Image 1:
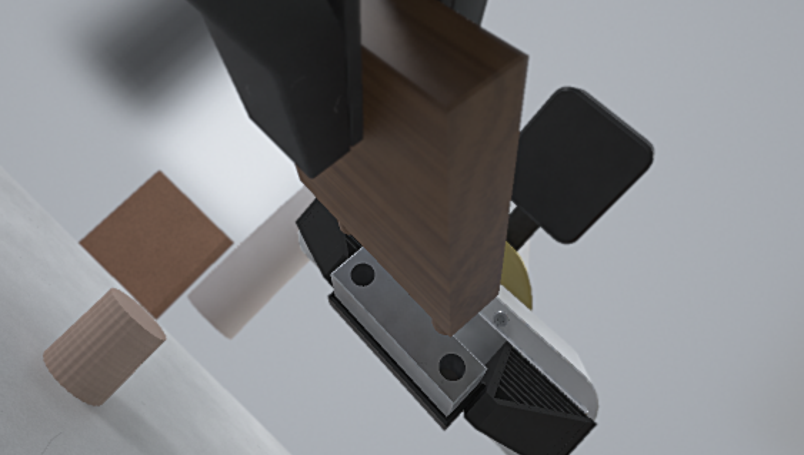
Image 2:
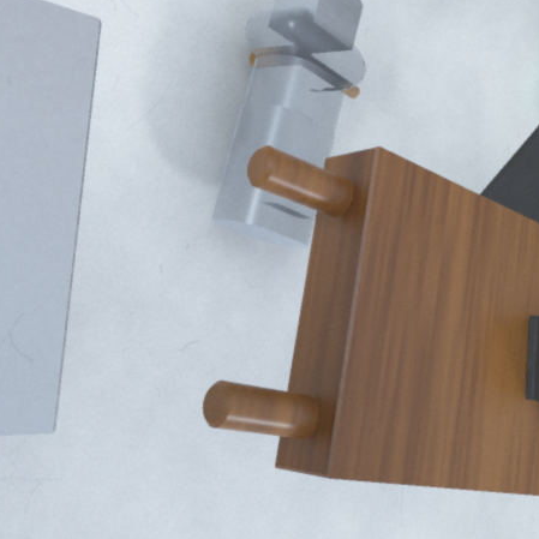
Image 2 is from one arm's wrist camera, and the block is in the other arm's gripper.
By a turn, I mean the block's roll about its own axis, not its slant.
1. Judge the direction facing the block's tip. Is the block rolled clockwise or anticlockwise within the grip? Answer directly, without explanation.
anticlockwise

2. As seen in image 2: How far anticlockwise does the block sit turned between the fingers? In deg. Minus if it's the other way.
3
